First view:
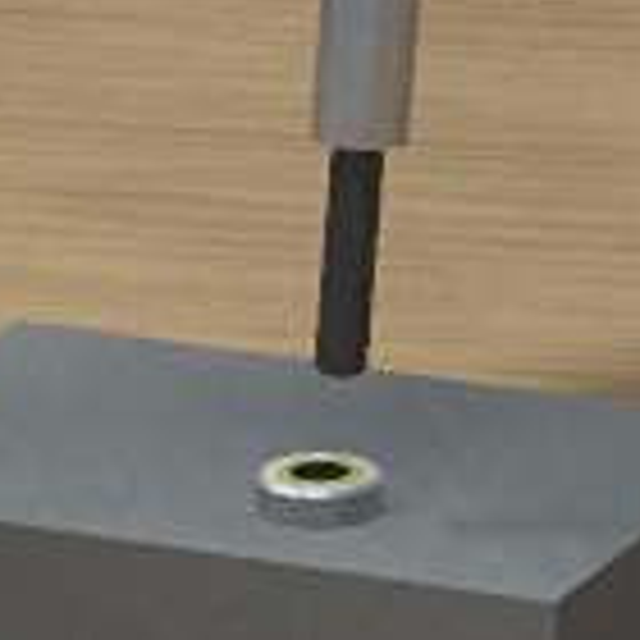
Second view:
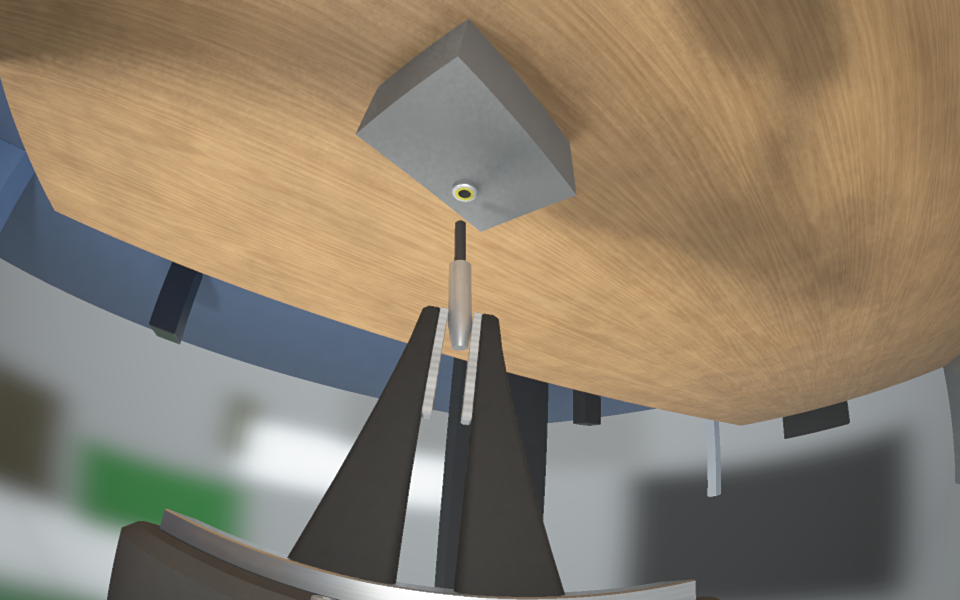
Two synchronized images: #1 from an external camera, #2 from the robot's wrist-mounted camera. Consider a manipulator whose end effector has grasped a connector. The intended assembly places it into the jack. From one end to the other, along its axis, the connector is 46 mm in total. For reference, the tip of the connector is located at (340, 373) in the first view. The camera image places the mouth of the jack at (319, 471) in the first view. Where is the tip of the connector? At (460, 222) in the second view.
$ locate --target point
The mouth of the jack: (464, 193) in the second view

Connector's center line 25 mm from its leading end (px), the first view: (366, 45)
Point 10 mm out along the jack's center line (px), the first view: (319, 344)
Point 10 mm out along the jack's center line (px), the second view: (461, 215)
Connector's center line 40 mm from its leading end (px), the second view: (460, 328)
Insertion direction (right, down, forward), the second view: [0.07, -0.90, 0.43]
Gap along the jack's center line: 0.9 cm
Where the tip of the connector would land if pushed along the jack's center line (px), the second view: (462, 202)
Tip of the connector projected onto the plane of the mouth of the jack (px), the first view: (340, 492)
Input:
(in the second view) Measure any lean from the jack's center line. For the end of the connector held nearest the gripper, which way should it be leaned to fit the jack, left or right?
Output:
left
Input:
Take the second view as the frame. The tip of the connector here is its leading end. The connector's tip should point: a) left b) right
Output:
b
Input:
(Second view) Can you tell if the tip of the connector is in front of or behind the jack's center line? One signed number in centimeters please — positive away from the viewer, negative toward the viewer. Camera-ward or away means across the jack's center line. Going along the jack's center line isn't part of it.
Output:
0.5
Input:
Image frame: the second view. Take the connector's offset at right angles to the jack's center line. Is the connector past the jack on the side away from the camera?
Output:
Yes
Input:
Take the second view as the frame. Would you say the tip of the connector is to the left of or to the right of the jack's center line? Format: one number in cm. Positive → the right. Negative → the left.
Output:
0.0
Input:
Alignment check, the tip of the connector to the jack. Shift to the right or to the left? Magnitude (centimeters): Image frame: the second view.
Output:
0.0 cm
